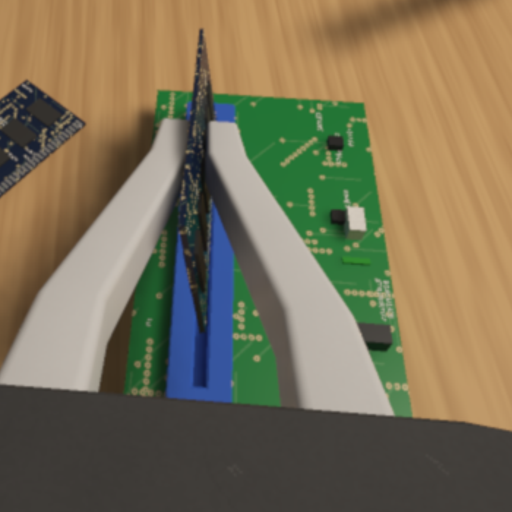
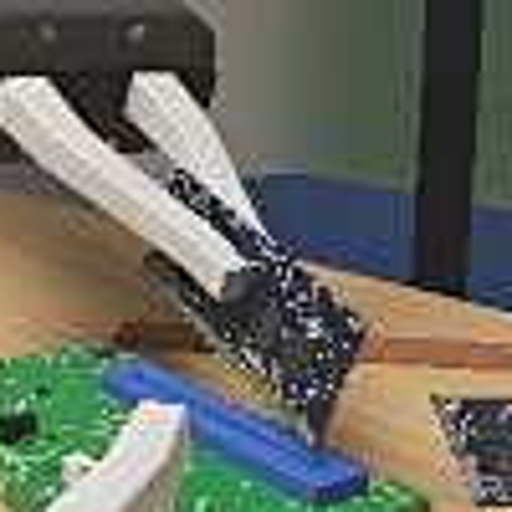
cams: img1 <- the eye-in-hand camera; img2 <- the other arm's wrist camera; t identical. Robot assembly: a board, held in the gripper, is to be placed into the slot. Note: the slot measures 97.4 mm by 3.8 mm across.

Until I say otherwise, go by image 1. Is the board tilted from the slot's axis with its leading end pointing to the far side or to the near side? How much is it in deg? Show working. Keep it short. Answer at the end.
Leading end at (209, 203)
30 mm back along its center line: (196, 125)
If it were straight, that would be at (215, 148)
The difference has a component of 24.1 px to the far side
At about 2.86 px/mm, that's 24.1 / 2.86 = 8.4 mm
Its tail end leans asin(8.4 / 30) = 16° that way, so its leading end points to the near side
Final answer: Near side, 16°

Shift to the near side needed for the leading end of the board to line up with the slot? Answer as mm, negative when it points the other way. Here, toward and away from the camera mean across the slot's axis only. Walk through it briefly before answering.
Image 1: leading end at (209, 203), slot at (205, 232)
Image 2: leading end at (219, 352), slot at (219, 415)
Let g be the gap along the axis, d the offset away from image 1's camera, and s the offset to the right in image 1
s ≈ 0.2 mm
In image 1 it looks 8.8 mm out along the axis: 0.47 g + 0.88 d = 8.8
In image 2 it looks 17.9 mm out along the axis: 0.94 g - 0.29 d - 0.17 s = 17.9
Solving: g = 19.0 mm, d = -0.2 mm
Final answer: -0.2

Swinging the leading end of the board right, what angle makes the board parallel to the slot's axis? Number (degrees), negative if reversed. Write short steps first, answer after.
Leading end at (209, 203)
30 mm back along its center line: (196, 125)
If it were straight, that would be at (215, 148)
The difference has a component of 21.7 px left
At about 3.56 px/mm, that's 21.7 / 3.56 = 6.1 mm
Its tail end leans asin(6.1 / 30) = 12° that way, so its leading end points right
Final answer: -12

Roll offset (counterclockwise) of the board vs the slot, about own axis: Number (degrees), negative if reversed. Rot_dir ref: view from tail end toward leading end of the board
0
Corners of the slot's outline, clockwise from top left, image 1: (205, 117), (215, 118), (206, 385), (192, 384)
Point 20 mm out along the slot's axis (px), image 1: (209, 201)
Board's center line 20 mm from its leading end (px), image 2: (243, 291)
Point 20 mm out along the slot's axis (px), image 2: (220, 349)
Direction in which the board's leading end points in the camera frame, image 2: [-0.36, 0.85, 0.38]
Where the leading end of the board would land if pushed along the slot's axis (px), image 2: (218, 414)
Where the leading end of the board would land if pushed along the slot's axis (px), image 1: (206, 233)

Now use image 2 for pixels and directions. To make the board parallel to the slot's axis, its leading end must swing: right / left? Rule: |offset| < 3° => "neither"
Right

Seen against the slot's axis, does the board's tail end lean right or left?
Right
